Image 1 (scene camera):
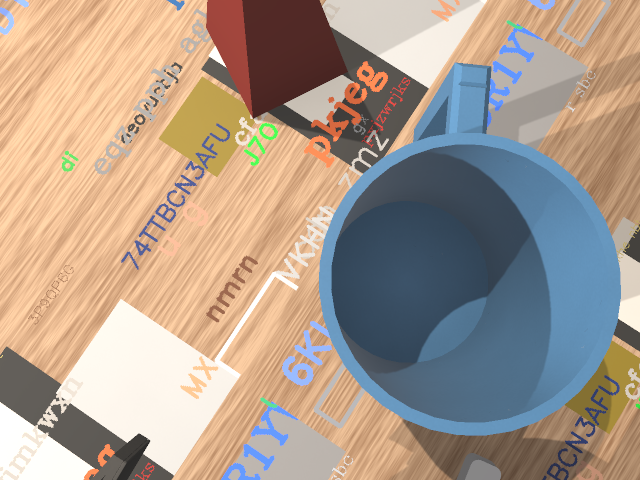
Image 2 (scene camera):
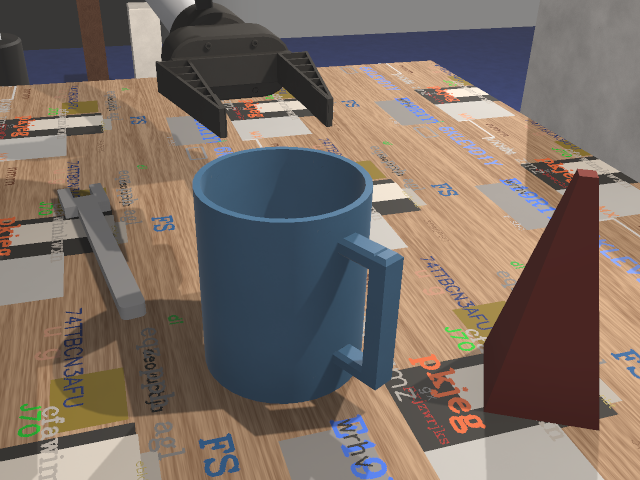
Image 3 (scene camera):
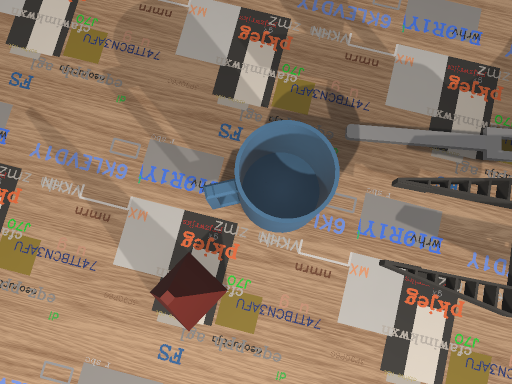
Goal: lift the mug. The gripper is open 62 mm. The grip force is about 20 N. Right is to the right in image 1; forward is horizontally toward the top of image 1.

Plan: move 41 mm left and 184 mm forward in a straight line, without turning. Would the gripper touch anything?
No
